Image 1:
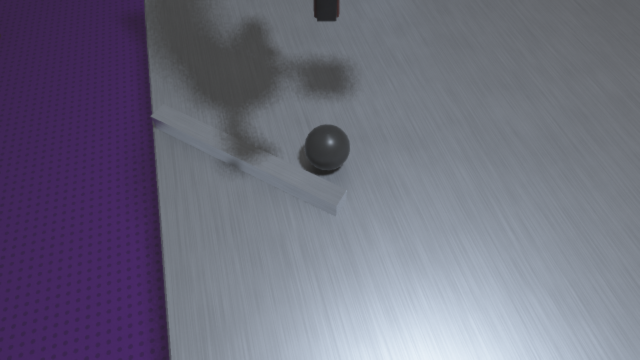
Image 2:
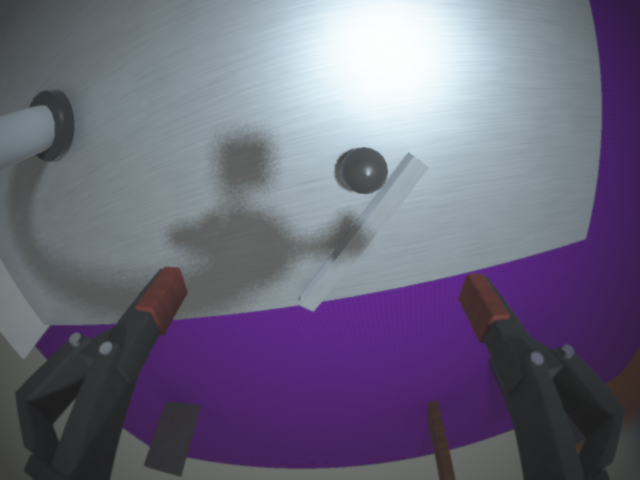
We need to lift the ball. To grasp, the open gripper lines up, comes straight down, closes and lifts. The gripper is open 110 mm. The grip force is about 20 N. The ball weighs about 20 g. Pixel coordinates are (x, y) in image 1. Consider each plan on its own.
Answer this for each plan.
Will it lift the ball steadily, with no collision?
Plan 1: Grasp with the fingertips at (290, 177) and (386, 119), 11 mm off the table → No
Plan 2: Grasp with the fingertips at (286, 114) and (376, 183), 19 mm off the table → Yes
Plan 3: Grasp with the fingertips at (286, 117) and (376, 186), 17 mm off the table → Yes
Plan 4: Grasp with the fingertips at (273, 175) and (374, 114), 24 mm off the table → Yes
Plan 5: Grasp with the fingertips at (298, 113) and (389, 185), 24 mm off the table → Yes
